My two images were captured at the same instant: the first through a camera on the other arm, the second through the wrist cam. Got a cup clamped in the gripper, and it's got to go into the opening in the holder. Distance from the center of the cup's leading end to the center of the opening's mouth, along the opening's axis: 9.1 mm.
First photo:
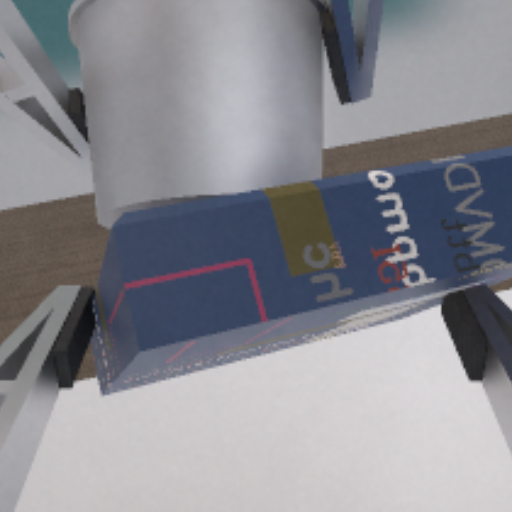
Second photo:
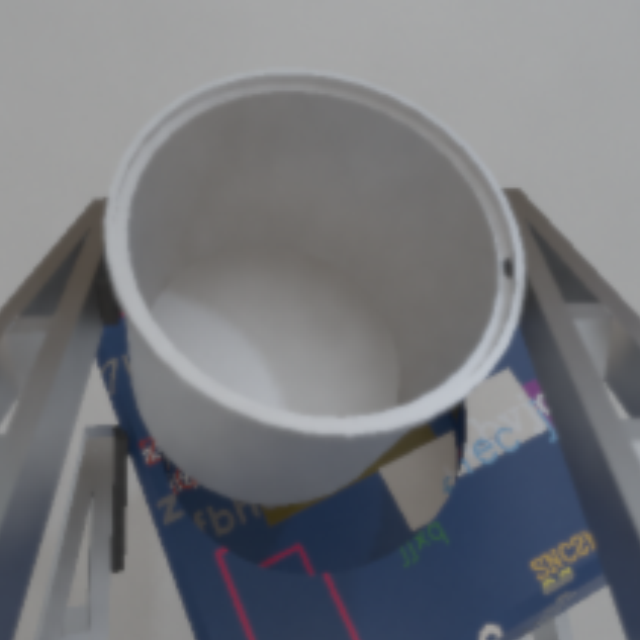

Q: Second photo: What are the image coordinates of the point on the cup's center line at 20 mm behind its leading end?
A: (293, 298)
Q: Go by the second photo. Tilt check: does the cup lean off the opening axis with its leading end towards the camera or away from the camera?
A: away
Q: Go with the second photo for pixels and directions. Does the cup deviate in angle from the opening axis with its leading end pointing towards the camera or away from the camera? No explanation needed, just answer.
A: away
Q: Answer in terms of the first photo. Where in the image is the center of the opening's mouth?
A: (251, 251)
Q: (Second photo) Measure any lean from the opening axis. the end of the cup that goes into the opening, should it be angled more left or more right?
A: right
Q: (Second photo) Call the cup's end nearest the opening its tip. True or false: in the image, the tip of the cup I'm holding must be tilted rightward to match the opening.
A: True
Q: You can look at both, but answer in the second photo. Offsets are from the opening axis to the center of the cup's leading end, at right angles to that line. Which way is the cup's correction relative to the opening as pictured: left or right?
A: Right
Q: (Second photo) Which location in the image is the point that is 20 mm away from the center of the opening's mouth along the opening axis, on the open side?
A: (310, 345)
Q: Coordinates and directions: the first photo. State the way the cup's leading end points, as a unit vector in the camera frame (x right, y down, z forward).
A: [0.06, 0.98, -0.17]
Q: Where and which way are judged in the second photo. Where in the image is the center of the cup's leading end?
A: (270, 361)
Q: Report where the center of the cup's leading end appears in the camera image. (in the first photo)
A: (211, 217)
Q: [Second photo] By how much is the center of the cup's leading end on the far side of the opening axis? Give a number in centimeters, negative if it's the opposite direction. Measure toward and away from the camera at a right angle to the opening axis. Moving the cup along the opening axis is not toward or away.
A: +0.36
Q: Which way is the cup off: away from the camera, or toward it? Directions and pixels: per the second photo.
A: away
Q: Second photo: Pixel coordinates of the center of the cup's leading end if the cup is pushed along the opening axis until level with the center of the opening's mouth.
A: (273, 387)
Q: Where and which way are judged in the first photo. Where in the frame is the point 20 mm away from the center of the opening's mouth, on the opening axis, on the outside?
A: (224, 151)
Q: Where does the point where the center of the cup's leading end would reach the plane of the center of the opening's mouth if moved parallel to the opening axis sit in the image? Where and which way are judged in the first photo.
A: (222, 263)
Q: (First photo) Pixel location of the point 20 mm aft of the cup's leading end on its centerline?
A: (206, 117)
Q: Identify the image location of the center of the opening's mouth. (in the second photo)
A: (311, 406)
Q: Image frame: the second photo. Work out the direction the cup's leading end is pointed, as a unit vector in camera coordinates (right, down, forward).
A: [-0.19, 0.64, 0.75]
